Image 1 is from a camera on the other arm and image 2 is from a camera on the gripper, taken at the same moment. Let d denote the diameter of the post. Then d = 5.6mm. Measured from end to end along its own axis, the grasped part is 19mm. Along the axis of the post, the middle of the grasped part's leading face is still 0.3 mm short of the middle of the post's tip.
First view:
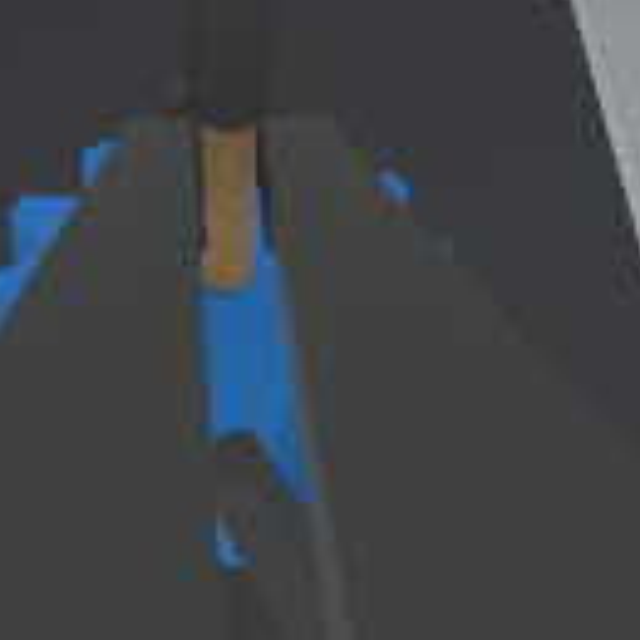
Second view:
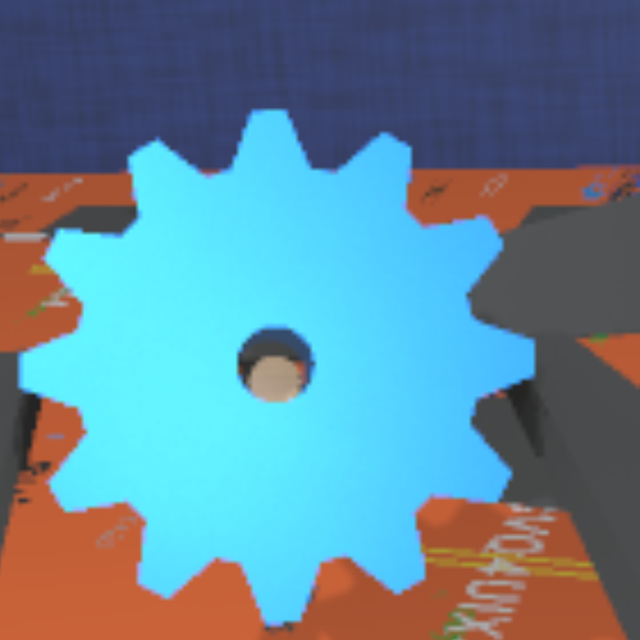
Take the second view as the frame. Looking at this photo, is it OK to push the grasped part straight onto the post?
Yes. It's lined up and straight, so push it straight on.
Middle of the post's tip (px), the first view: (227, 271)
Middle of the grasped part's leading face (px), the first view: (219, 270)
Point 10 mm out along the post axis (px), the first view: (226, 334)
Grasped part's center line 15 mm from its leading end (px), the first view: (219, 362)
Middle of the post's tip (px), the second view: (275, 381)
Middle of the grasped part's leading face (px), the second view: (270, 374)
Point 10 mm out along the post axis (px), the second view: (278, 377)
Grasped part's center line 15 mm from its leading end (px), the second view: (274, 366)
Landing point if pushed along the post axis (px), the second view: (270, 374)
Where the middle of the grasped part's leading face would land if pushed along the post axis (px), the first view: (219, 268)
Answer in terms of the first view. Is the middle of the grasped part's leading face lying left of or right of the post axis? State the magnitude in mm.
Left, 0.8 mm
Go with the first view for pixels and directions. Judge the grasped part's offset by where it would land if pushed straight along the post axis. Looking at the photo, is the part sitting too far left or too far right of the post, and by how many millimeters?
Too far left, 0.8 mm
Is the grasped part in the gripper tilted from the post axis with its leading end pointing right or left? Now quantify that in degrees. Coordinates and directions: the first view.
0°
